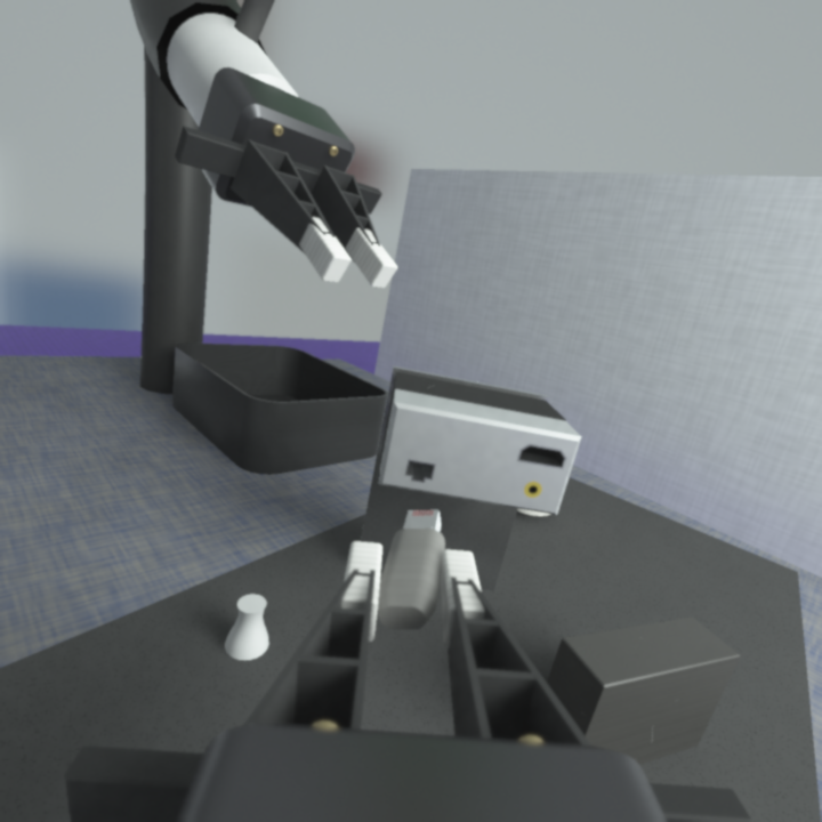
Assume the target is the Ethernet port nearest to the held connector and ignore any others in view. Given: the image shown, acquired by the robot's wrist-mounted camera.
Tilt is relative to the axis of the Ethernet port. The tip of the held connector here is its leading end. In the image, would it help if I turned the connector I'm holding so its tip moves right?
No
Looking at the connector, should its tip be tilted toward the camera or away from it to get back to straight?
away
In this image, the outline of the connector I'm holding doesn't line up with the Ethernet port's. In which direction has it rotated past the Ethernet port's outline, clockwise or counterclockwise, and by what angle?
Counterclockwise, 18°.
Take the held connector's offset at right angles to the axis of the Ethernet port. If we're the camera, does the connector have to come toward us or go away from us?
away from us
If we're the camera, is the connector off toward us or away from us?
toward us
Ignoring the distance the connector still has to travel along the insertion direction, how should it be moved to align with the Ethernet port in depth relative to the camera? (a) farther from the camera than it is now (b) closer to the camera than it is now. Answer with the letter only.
a
